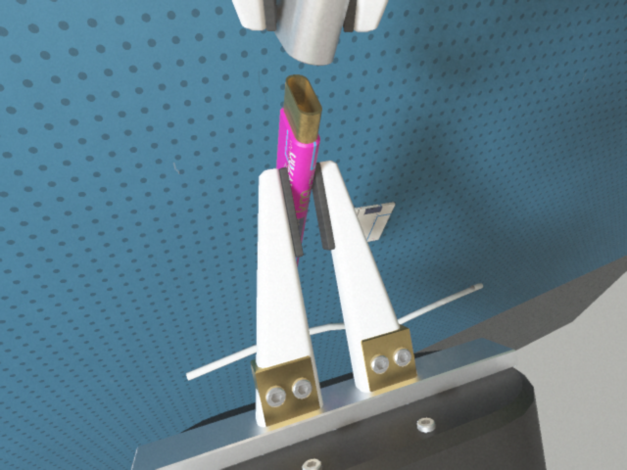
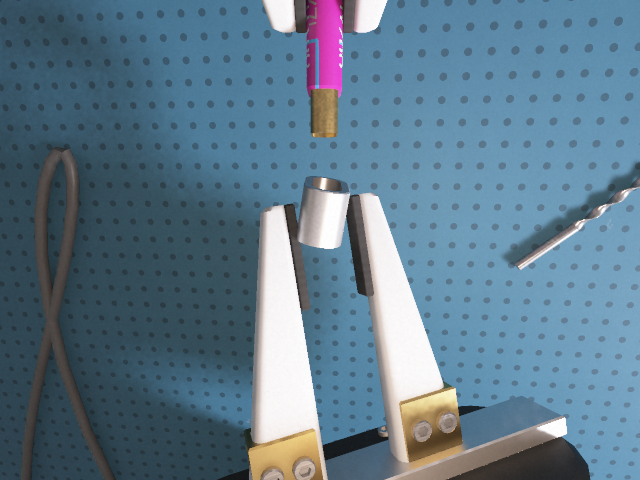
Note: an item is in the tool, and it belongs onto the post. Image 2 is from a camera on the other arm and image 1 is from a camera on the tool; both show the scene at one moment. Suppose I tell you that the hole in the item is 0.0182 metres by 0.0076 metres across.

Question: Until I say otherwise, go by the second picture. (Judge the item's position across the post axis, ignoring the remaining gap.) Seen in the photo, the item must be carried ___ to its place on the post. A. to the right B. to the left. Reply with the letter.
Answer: B

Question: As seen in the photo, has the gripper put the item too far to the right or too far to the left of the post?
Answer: It has put it too far to the right.

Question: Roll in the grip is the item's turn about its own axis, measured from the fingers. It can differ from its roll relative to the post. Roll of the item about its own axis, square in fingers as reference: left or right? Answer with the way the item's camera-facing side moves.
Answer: left

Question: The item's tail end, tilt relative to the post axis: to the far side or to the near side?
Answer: far side

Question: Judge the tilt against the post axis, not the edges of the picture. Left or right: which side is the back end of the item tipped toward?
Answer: Left

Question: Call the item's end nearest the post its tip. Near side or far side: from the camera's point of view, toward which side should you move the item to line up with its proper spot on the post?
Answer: Near side

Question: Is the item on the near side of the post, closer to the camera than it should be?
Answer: No
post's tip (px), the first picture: (303, 94)
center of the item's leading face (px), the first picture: (301, 43)
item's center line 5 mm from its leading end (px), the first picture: (306, 22)
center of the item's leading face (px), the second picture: (327, 183)
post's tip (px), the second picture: (324, 135)
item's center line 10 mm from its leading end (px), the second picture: (321, 220)
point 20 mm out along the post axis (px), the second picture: (324, 215)
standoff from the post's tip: 12.1 mm
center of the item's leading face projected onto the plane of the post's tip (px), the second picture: (327, 136)
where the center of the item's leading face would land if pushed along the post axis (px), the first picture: (297, 86)

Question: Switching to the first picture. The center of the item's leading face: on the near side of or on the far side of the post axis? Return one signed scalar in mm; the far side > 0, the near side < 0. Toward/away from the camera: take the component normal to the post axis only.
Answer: 2.7
